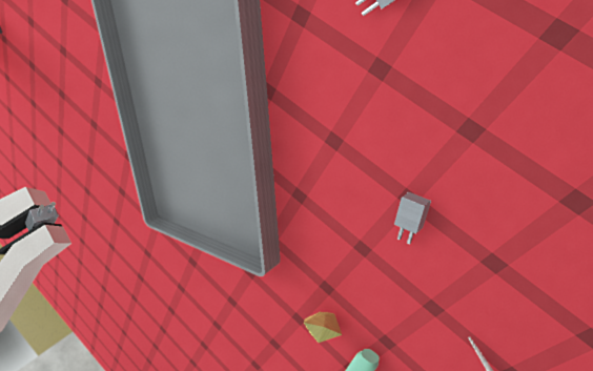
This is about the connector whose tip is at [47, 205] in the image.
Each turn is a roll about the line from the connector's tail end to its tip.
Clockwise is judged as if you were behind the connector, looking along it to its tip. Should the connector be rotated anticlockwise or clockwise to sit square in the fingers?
Clockwise
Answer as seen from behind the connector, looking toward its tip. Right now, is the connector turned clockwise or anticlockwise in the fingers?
Anticlockwise
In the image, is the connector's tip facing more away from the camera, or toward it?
Toward
